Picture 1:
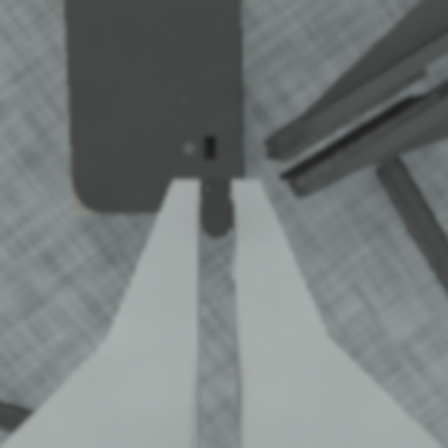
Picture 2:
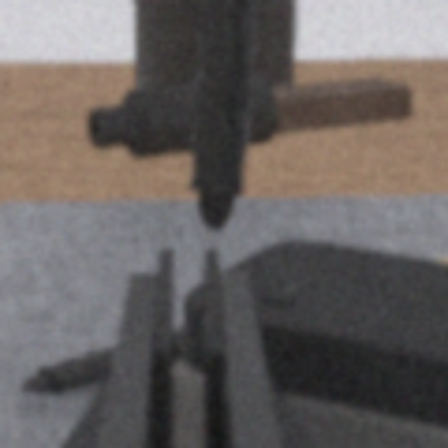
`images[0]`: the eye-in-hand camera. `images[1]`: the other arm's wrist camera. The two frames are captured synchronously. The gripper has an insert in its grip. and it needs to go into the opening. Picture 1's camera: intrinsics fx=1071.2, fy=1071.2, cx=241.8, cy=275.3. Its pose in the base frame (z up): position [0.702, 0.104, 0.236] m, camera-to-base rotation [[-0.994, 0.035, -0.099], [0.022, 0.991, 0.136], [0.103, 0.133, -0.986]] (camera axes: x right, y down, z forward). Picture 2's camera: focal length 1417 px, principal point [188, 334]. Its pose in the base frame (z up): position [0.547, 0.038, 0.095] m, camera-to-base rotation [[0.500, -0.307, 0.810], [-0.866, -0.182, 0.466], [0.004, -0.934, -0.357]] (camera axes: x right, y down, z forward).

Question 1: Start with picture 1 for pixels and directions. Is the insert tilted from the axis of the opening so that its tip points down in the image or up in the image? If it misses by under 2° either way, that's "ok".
ok
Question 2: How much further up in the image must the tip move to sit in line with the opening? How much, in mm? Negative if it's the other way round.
8.4
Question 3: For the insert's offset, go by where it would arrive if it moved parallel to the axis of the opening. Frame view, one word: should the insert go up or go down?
up
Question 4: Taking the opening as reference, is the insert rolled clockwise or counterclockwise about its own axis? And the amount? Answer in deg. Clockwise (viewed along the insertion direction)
Can't tell exactly from this view: somewhere between 8.0° clockwise and 21.0° counterclockwise. I'd look again from closer, or from another side.
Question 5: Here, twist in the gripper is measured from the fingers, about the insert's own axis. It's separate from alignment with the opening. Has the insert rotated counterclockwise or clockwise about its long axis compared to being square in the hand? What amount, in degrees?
Hard to tell from this view: somewhere between 20.0° clockwise and 9.0° counterclockwise. I'd look again from closer, or from another side.
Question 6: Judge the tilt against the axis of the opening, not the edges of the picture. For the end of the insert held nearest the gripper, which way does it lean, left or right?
left
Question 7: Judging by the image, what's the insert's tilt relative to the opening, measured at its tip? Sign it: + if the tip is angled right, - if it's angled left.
4.5°
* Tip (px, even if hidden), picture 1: [216, 196]
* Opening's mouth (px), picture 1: [210, 148]
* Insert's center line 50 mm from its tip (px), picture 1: [216, 210]
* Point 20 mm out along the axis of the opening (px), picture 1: [218, 149]
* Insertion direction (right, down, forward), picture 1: [-0.10, -0.13, 0.99]
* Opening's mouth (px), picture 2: [277, 302]
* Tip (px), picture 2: [213, 229]
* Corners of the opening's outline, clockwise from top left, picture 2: [256, 302], [264, 297], [298, 303], [290, 308]
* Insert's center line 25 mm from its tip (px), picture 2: [229, 13]
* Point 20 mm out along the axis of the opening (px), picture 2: [282, 135]
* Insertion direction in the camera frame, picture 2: [0.00, 0.93, 0.36]
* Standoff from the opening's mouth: 7.8 mm
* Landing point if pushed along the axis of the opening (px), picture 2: [213, 291]
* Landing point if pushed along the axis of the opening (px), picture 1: [213, 193]
